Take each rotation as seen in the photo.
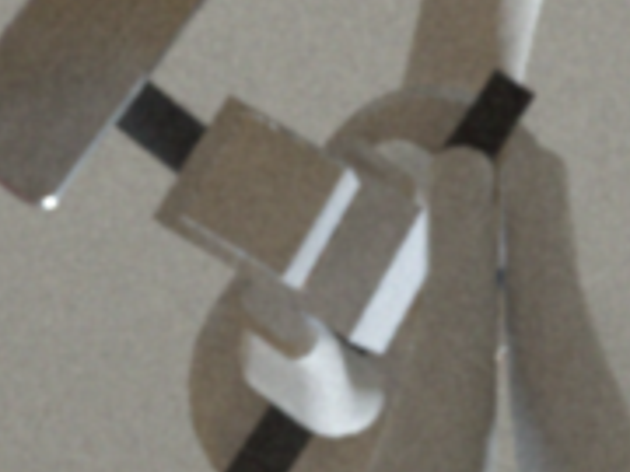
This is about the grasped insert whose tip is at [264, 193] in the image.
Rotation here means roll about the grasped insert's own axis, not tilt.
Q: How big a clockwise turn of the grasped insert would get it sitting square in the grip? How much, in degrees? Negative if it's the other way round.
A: 4.3

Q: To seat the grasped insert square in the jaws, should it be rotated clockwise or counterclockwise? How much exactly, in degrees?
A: Clockwise, 4.3°
